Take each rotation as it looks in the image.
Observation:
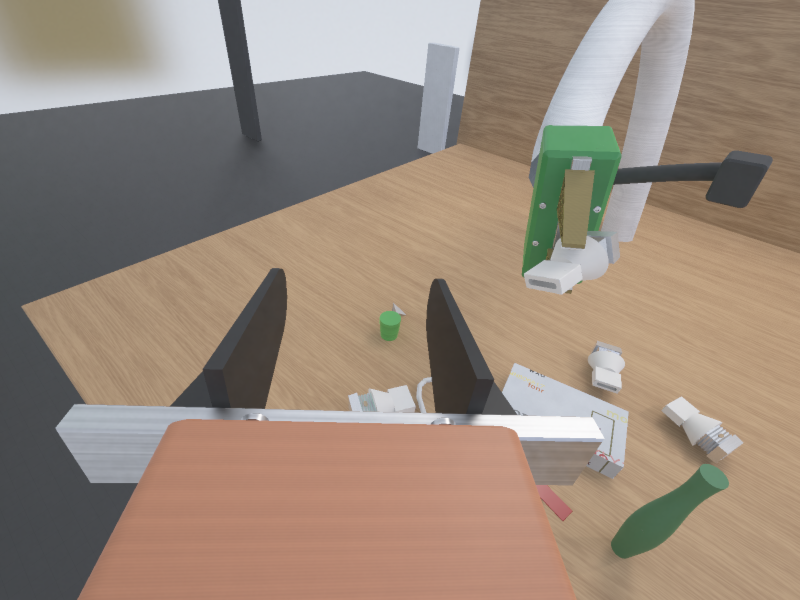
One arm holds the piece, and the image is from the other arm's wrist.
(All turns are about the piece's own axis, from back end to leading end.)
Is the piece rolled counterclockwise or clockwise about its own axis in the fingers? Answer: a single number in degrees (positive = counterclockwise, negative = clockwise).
+22

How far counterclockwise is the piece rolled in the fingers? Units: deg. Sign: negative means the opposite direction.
+22
